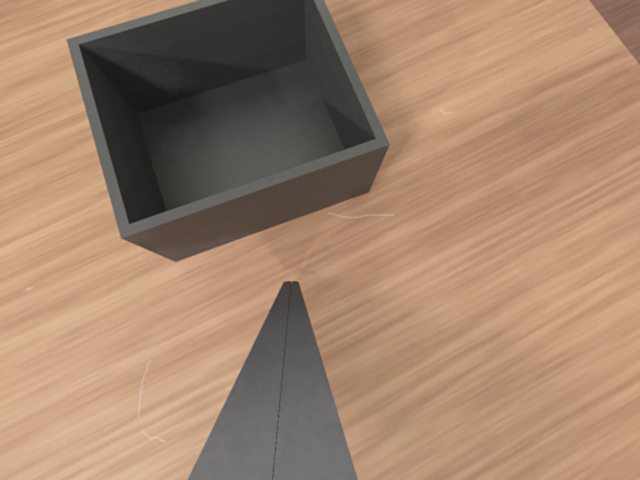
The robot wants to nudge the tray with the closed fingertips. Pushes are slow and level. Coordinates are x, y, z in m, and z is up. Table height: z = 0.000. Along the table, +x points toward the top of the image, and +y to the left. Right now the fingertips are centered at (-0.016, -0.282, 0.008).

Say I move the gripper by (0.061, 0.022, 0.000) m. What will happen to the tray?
It slides along with almost no turn.
